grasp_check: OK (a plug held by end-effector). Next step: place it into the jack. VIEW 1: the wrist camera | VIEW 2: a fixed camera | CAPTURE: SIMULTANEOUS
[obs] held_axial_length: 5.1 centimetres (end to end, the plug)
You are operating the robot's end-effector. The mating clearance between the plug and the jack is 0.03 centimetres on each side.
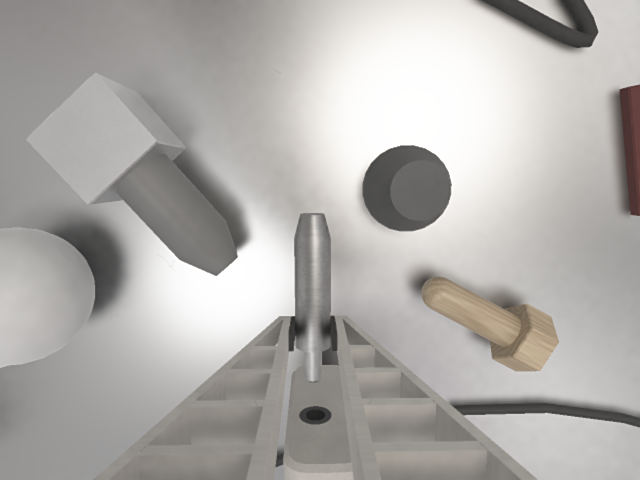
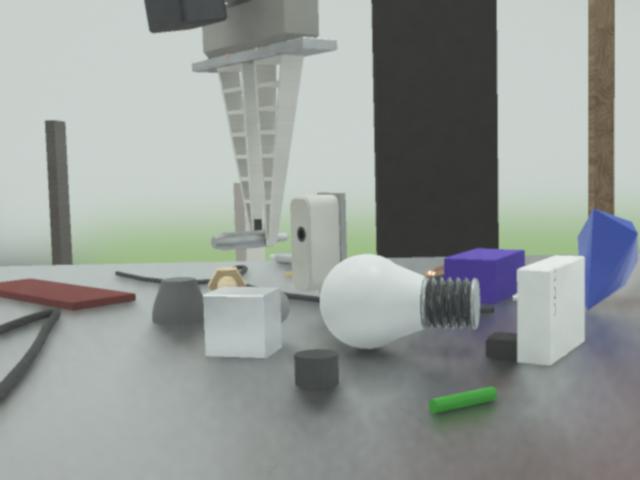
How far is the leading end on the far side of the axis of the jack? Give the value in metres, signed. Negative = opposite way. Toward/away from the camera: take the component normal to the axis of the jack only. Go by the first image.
0.0006

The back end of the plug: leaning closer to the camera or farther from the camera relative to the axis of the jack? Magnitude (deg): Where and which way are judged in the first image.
0°
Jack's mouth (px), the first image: x=315, y=415
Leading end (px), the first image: x=313, y=379
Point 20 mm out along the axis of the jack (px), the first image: x=315, y=353
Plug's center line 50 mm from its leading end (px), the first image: x=312, y=215
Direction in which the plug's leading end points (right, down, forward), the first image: [0.00, 0.99, 0.15]
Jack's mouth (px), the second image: x=301, y=234
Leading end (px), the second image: x=286, y=236
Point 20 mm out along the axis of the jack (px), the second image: x=274, y=236
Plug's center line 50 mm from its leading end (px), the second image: x=214, y=242
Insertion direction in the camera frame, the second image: [0.82, -0.07, 0.57]
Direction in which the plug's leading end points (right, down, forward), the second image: [0.82, -0.07, 0.57]
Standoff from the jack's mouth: 0.0114 m
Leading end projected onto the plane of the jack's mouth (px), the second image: x=301, y=235
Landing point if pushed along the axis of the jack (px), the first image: x=313, y=414
